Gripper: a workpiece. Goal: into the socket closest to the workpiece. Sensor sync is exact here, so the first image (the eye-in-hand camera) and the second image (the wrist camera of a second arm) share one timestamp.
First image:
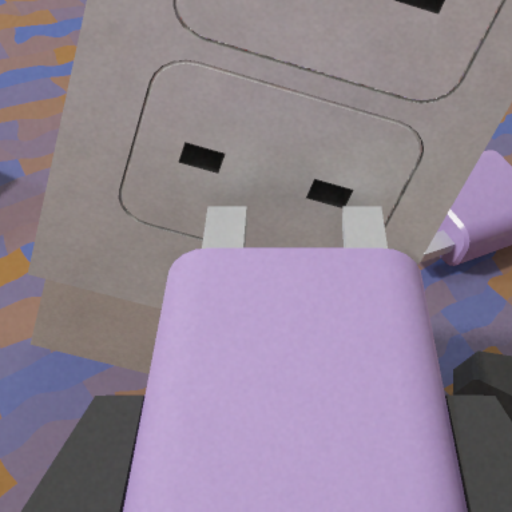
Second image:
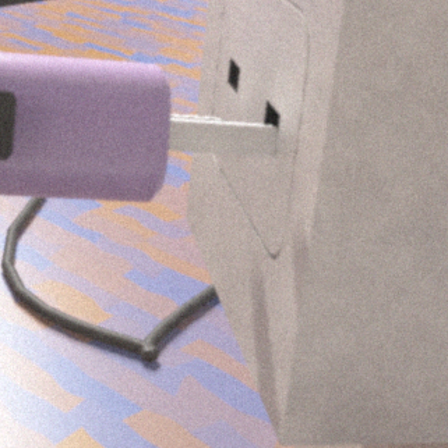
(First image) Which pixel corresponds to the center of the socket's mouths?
(266, 176)
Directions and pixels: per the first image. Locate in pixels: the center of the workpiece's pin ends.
(294, 213)
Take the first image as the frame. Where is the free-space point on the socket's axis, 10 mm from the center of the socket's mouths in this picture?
(260, 220)
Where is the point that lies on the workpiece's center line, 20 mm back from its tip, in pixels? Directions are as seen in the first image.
(294, 312)
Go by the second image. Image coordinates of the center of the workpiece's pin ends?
(243, 135)
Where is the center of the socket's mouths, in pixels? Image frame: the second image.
(251, 96)
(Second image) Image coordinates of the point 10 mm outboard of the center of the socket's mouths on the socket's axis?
(187, 94)
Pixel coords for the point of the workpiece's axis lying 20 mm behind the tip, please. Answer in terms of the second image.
(111, 126)
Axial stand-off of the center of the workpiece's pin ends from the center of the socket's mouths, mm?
2.4 mm
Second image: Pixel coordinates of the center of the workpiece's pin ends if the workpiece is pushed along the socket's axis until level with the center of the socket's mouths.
(259, 135)
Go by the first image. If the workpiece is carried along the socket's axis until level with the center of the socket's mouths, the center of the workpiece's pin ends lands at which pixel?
(295, 203)
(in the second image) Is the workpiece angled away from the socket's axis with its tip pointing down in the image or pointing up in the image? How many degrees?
2 deg down
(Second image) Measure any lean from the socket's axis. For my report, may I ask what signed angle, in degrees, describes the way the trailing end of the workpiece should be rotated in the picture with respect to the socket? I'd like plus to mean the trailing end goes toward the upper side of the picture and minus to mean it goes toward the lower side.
-2°
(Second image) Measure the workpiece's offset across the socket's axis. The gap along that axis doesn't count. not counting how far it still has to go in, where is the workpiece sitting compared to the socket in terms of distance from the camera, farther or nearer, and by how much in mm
nearer, 4.6 mm
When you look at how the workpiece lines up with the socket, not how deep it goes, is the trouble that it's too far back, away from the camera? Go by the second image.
No
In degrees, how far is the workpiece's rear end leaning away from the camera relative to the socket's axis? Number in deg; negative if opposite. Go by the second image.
-3
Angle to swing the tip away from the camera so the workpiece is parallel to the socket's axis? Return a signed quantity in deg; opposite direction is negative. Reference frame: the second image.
-3
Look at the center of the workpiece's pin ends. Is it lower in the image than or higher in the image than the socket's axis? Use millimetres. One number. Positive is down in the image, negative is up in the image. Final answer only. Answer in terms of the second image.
5.9
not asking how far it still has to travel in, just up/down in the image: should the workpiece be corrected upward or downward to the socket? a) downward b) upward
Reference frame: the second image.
b
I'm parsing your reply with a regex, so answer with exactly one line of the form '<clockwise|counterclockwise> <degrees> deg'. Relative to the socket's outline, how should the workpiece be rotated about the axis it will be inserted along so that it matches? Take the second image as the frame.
clockwise 18 deg
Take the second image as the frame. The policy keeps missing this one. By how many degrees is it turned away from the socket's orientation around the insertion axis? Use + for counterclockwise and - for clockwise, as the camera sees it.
18°
